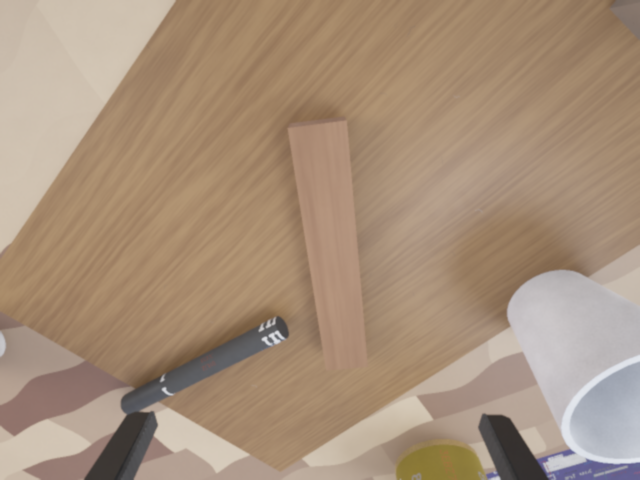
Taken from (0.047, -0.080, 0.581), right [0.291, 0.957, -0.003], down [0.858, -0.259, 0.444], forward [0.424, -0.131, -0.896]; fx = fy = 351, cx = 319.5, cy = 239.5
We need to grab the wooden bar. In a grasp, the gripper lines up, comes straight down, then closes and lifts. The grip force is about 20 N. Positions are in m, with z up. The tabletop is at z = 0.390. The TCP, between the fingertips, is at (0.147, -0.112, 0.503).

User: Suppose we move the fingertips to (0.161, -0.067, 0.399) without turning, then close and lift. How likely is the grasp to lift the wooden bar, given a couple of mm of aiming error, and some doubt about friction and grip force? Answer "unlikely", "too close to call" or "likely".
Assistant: too close to call
